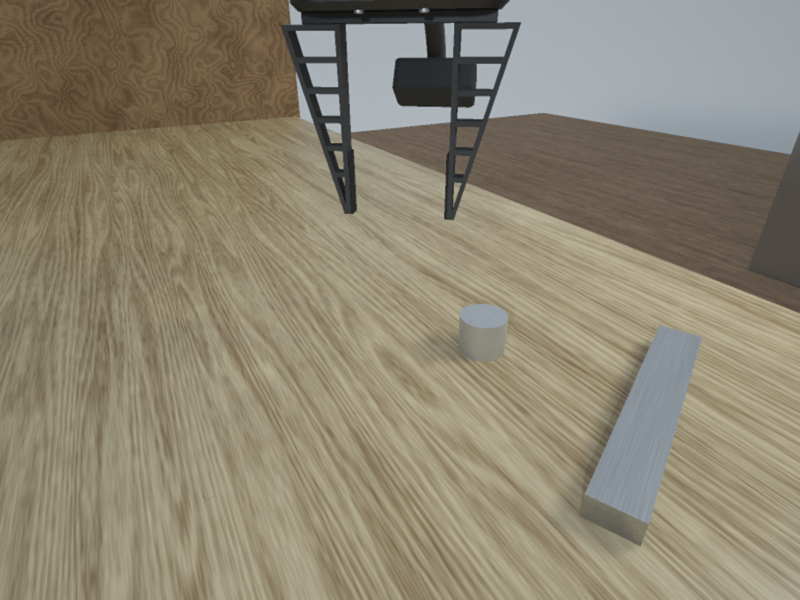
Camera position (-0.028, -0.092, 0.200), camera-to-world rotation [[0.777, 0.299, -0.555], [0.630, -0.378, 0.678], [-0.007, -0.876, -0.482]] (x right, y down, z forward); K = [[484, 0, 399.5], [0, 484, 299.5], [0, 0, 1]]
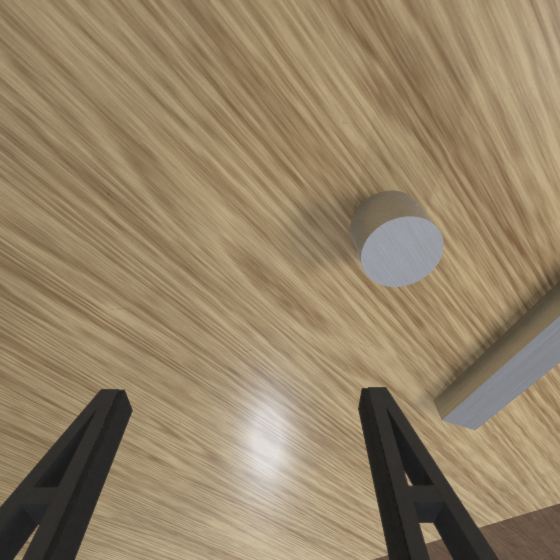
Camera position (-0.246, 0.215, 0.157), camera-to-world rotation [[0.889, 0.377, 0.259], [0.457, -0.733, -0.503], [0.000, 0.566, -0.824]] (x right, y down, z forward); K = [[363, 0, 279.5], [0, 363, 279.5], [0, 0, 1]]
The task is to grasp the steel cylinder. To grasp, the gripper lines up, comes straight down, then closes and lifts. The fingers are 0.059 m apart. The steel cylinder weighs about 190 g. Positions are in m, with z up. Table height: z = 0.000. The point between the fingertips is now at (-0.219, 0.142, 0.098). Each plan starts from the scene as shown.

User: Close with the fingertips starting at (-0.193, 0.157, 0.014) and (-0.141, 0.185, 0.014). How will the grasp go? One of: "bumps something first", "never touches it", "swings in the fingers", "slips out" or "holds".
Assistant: holds

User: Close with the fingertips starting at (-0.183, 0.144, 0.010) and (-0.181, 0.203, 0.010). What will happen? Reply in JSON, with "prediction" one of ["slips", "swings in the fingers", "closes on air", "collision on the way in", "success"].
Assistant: {"prediction": "slips"}

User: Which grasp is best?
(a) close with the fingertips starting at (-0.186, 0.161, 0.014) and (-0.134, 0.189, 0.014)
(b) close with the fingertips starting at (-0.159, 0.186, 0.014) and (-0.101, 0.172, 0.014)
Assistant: (a)

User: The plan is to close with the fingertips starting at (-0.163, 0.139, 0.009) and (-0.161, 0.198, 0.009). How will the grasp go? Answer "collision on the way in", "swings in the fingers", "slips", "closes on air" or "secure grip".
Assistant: secure grip

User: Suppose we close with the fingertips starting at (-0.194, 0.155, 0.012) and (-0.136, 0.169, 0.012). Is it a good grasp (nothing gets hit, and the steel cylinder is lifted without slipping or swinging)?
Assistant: Yes

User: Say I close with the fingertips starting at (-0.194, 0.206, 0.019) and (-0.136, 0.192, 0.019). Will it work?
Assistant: No.

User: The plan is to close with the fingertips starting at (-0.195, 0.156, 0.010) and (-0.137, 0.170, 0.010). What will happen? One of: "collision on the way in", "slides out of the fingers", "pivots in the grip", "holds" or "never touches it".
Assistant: holds

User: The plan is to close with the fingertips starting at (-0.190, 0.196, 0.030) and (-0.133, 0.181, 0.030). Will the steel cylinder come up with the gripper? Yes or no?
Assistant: No

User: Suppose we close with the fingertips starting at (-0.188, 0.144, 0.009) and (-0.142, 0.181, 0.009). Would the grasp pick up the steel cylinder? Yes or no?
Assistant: Yes
